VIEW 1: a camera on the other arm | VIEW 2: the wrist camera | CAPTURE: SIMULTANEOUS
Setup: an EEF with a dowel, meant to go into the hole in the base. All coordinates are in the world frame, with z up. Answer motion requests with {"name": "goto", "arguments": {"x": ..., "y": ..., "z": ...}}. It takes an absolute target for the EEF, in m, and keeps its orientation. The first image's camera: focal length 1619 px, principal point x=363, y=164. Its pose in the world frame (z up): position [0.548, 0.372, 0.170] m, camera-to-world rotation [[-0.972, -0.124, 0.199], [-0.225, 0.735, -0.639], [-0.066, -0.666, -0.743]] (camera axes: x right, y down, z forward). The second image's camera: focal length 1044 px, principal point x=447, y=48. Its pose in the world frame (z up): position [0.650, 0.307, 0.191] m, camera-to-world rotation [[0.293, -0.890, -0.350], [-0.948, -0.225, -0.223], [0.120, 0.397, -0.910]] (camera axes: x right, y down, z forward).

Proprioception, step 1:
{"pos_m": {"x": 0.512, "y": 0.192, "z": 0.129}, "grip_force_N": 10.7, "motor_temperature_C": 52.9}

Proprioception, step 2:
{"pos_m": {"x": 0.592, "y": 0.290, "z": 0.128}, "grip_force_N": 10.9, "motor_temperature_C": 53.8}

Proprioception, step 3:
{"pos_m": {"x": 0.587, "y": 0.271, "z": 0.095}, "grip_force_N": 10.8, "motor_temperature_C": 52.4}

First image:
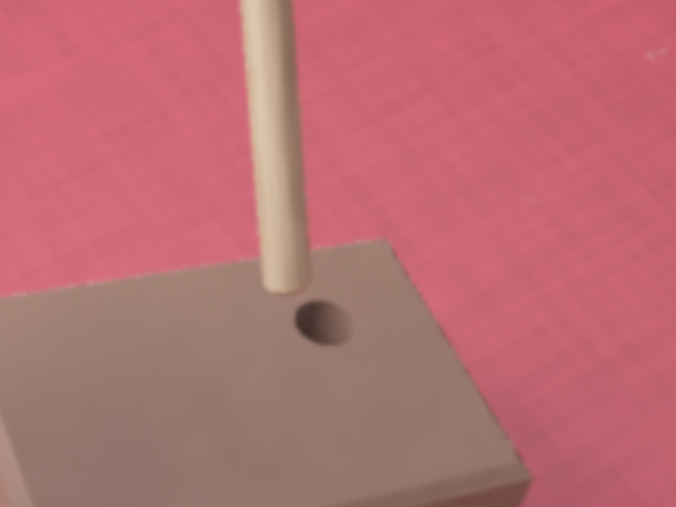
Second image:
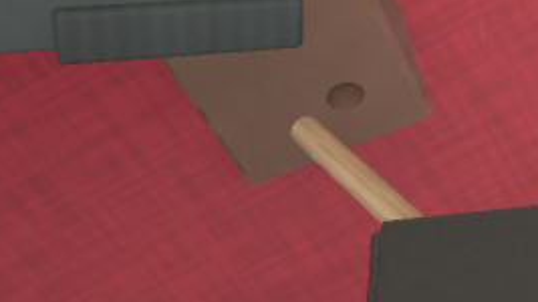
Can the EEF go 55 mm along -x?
{"name": "goto", "arguments": {"x": 0.532, "y": 0.271, "z": 0.095}}
